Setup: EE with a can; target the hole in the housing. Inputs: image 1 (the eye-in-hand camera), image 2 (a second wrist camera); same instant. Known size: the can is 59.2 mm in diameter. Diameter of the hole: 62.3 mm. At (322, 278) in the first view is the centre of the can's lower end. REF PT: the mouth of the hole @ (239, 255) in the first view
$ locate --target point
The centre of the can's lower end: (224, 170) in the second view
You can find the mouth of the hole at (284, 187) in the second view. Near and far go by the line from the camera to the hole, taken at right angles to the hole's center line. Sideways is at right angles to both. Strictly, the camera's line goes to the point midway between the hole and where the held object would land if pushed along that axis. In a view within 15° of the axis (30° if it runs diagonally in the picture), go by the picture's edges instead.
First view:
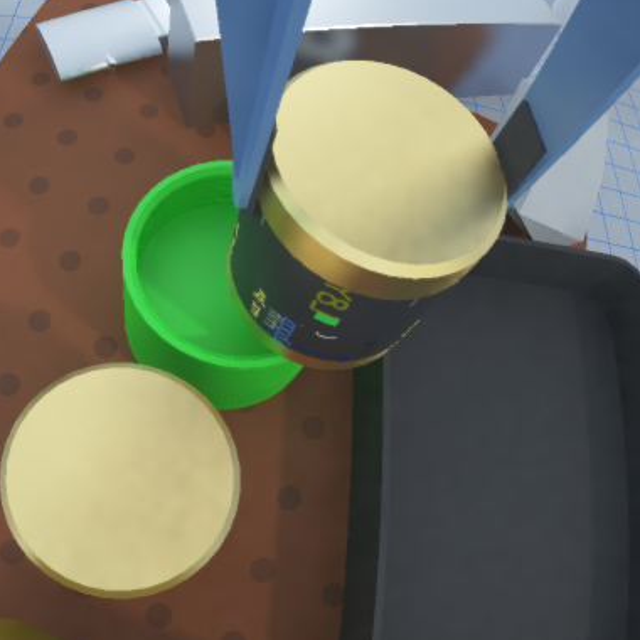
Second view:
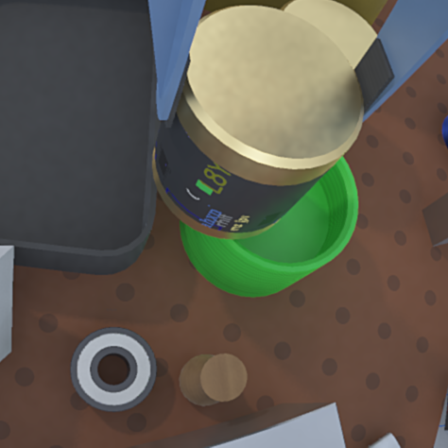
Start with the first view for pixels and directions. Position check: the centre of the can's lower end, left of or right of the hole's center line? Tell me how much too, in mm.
right, 25.7 mm
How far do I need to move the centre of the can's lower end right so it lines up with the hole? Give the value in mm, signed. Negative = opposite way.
-25.7
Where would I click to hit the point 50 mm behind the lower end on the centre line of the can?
(373, 187)
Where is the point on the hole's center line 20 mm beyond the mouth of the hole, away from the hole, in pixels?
(249, 222)
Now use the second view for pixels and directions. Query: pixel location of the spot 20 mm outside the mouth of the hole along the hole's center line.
(302, 165)
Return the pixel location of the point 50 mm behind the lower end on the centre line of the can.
(263, 101)
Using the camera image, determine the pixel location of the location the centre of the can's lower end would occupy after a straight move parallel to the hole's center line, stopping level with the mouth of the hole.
(224, 170)
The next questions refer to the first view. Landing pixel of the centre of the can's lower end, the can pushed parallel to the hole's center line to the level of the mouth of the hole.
(321, 278)
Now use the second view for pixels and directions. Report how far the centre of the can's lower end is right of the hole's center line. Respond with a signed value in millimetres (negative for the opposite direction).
-23.8
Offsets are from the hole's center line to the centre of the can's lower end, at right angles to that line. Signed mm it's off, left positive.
23.8 mm
